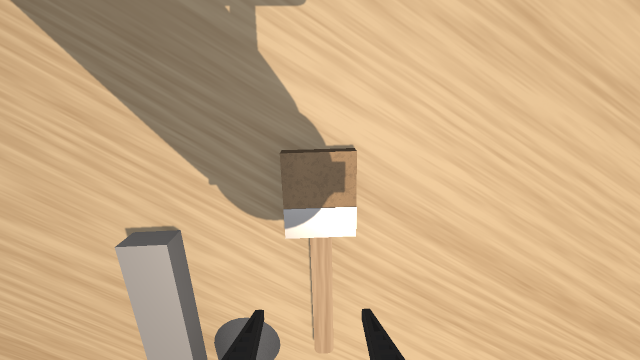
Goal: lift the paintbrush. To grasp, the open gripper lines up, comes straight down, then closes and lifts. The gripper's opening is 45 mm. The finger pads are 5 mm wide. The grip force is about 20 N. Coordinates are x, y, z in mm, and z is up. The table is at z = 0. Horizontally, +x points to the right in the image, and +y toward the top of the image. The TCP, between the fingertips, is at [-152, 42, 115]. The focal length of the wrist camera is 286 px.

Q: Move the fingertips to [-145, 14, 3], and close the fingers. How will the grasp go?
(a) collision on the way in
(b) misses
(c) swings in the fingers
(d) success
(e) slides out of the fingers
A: d

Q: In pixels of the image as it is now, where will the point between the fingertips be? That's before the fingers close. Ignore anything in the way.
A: [321, 243]

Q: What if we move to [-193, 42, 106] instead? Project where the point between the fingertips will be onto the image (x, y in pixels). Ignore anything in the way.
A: [227, 302]

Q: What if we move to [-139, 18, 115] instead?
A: [338, 354]
